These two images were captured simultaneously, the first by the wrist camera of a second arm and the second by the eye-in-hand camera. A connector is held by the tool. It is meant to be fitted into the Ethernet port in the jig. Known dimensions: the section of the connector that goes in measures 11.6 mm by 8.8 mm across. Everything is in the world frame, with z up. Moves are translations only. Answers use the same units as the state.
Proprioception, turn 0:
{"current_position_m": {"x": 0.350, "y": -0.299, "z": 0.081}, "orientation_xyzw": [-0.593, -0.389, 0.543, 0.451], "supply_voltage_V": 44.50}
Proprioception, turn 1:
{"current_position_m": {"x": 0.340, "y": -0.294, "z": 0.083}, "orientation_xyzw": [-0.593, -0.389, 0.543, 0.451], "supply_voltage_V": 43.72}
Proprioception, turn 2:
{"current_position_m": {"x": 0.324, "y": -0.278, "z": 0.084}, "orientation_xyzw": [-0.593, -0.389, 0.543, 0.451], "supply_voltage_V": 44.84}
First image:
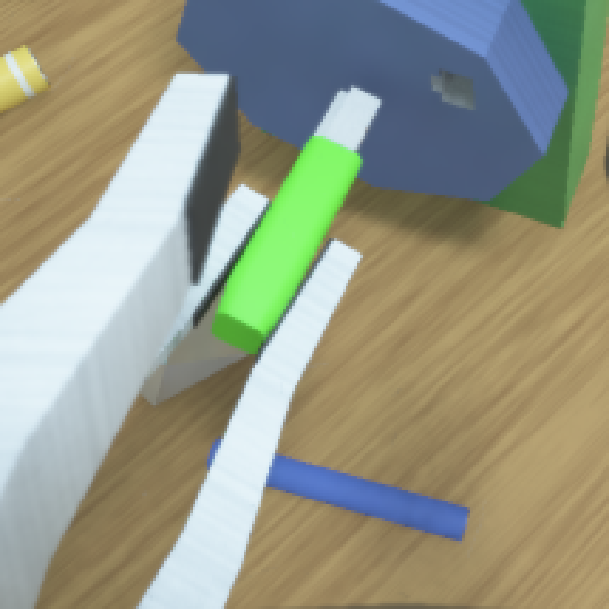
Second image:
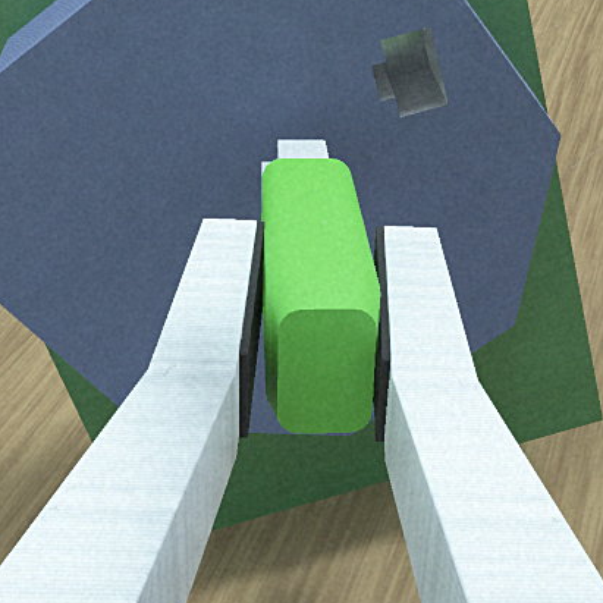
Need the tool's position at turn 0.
{"x": 0.350, "y": -0.299, "z": 0.081}

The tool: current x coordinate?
0.324
